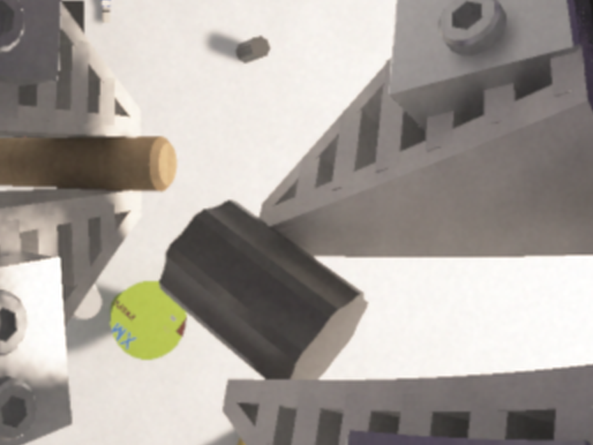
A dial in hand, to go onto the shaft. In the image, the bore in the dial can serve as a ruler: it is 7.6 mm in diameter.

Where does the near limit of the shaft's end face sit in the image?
[158, 162]

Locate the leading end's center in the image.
[202, 249]

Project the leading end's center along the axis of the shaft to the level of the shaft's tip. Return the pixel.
[160, 246]

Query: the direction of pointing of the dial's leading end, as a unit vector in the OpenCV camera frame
[-0.76, -0.48, 0.45]

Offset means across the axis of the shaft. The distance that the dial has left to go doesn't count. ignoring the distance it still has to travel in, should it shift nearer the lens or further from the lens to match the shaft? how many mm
further from the lens, 1.5 mm

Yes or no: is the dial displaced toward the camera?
Yes

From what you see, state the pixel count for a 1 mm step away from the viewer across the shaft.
3.4

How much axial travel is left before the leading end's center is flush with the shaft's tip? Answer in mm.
5.7 mm

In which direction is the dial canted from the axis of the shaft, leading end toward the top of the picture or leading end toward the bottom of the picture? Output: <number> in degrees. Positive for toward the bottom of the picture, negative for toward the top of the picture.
-30

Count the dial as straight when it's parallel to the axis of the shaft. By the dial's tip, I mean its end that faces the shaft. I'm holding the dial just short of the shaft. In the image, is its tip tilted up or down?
Up

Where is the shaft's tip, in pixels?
[168, 164]

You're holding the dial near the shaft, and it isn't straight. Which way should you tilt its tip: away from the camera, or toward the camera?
toward
